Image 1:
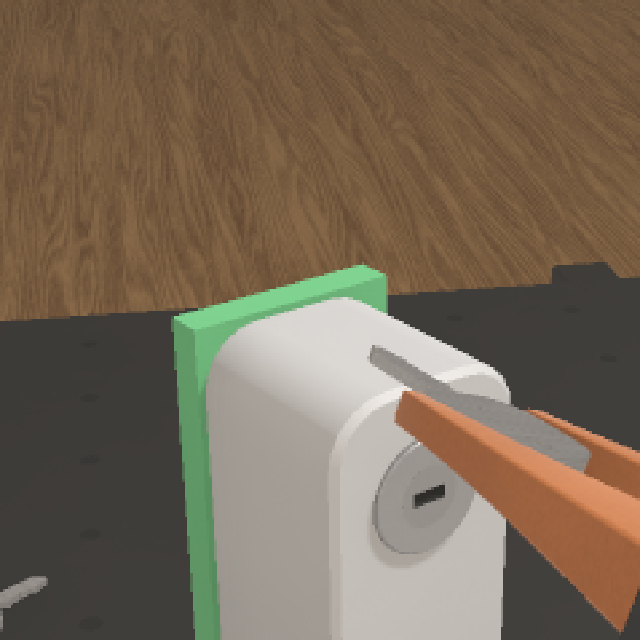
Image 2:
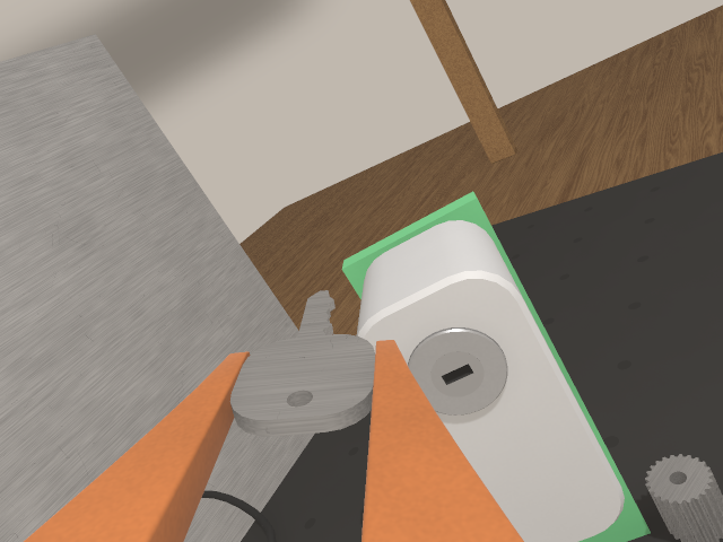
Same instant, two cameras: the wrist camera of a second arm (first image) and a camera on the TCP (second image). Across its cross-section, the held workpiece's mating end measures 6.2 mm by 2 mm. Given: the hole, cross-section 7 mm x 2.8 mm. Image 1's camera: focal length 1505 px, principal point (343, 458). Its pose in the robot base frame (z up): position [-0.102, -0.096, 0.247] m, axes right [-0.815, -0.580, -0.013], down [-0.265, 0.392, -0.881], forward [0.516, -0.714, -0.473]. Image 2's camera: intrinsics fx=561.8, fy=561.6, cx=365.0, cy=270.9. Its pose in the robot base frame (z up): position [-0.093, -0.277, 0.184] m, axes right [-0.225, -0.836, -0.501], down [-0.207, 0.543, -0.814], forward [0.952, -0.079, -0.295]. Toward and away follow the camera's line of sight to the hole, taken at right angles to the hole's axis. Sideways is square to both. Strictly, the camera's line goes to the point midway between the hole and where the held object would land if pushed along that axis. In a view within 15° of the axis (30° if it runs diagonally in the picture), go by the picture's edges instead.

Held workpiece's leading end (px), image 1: (374, 352)
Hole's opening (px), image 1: (429, 496)
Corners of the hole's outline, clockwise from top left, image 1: (413, 495), (444, 483), (444, 496), (413, 508)
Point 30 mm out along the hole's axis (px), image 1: (545, 568)
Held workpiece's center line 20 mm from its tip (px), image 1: (454, 401)
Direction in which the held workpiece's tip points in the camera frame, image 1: [-0.59, -0.42, 0.69]
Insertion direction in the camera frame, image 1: [-0.59, -0.37, 0.71]
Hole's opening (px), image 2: (457, 374)
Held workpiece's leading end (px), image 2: (324, 294)
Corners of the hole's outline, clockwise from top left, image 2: (441, 376), (468, 363), (473, 372), (446, 385)
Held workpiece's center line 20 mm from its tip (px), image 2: (314, 344)
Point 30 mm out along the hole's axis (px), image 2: (474, 462)
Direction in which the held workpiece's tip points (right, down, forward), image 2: [0.03, -0.41, 0.91]
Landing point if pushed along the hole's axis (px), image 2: (326, 287)
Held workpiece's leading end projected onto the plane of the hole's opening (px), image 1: (359, 344)

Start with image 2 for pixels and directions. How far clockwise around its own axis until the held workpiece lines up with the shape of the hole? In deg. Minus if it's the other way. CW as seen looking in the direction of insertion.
-23

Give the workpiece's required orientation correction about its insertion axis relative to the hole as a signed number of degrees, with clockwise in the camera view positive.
-23°

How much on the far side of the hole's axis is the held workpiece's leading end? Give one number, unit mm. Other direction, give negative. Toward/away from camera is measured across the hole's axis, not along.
-21.8

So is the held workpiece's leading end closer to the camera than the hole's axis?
Yes

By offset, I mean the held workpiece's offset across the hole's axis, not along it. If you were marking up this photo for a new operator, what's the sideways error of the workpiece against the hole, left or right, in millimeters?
Left, 29.6 mm

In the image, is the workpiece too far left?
Yes

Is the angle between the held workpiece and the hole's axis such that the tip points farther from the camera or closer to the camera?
Closer

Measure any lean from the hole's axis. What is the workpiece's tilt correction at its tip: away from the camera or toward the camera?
The tip needs 3° away from the camera.

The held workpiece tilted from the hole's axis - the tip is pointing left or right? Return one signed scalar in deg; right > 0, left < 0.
-1

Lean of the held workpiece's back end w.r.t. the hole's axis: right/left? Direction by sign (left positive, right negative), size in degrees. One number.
-1
